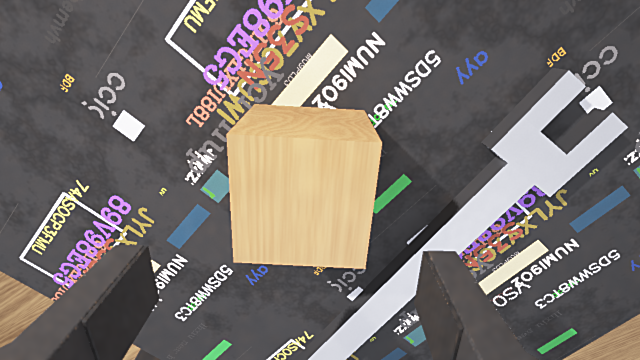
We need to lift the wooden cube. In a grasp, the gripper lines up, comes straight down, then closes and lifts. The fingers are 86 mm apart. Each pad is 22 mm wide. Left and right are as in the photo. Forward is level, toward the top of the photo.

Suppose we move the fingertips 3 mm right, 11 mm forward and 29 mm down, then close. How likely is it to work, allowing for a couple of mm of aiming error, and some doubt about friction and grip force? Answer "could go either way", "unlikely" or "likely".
could go either way

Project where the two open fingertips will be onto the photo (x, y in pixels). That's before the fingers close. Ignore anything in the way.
[190, 202] and [409, 206]

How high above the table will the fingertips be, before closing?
57 mm

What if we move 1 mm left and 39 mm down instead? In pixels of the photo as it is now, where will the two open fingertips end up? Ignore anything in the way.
[193, 214] and [393, 218]

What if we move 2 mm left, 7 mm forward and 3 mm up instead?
[137, 261] and [415, 266]
